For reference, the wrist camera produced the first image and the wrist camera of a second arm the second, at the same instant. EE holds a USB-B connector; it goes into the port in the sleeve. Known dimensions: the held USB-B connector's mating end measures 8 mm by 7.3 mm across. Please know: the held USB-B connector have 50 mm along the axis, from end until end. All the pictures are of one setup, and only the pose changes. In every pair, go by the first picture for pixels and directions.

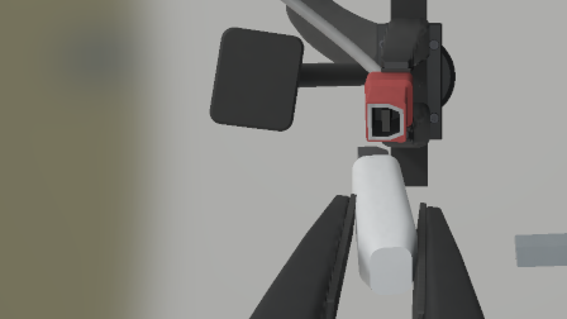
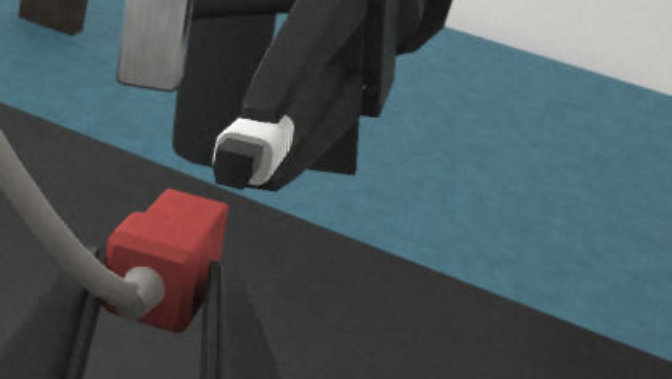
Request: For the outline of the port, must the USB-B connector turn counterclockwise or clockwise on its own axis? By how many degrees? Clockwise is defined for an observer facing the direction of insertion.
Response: 0°
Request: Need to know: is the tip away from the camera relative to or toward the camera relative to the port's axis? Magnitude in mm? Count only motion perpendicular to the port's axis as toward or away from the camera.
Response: away, 0.4 mm
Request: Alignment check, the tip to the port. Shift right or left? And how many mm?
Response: right, 1.4 mm
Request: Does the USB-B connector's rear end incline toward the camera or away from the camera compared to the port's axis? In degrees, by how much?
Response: toward, 4°
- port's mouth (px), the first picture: (385, 122)

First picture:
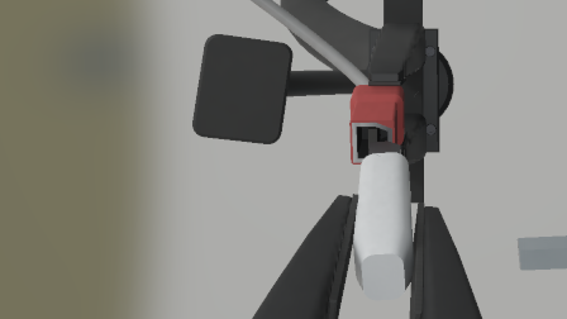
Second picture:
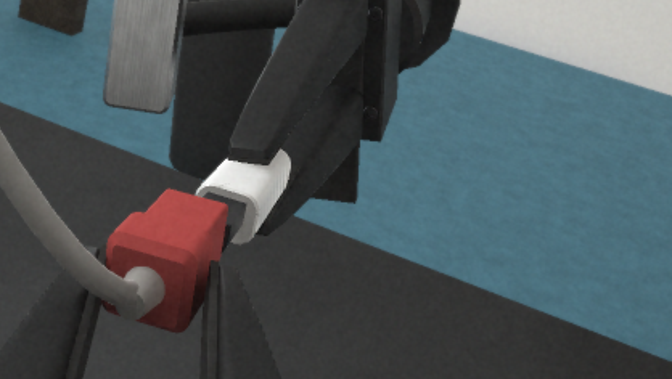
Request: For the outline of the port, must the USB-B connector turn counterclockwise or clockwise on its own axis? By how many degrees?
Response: clockwise, 2°
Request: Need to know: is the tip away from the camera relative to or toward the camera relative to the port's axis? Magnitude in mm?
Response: away, 1.1 mm
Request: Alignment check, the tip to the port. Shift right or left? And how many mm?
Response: left, 3.9 mm
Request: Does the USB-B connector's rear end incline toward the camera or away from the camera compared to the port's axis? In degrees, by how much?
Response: toward, 1°
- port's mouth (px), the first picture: (372, 142)
